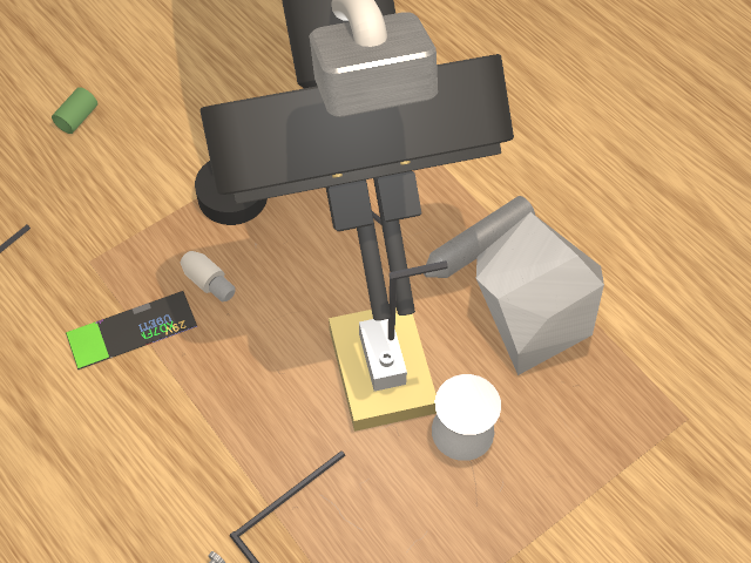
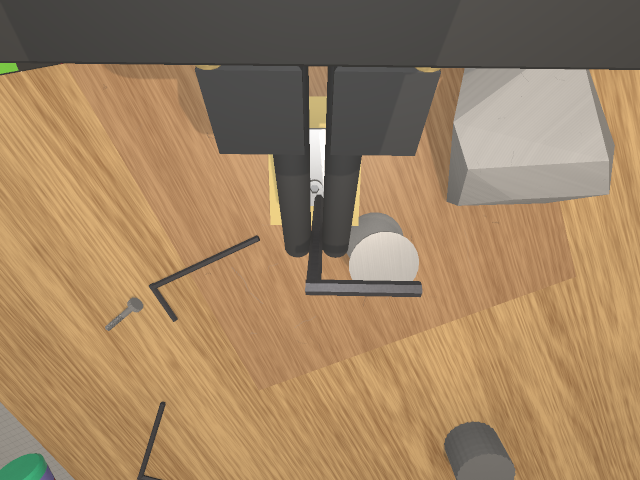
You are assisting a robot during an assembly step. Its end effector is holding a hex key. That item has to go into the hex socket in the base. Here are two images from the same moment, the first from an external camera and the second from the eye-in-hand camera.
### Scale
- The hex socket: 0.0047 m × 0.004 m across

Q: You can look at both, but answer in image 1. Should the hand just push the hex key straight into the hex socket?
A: No. Tilt the hex key's rear end 4° away from the viewer, pivoting on its leading end. Shift the hex key 1.9 mm to the left and 0.9 mm toward the viewer. Then guide it straight in.
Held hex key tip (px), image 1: (391, 337)
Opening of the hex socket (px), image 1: (386, 356)
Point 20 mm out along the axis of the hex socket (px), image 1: (387, 340)
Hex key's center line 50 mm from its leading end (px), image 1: (392, 298)
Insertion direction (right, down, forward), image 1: [-0.01, 0.50, 0.87]
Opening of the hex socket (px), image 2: (314, 189)
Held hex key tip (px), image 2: (319, 198)
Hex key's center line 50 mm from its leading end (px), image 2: (316, 245)
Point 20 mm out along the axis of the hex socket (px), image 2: (314, 198)
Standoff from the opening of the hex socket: 21.5 mm
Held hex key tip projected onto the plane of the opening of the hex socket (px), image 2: (318, 188)
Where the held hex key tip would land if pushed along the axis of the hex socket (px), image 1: (390, 355)
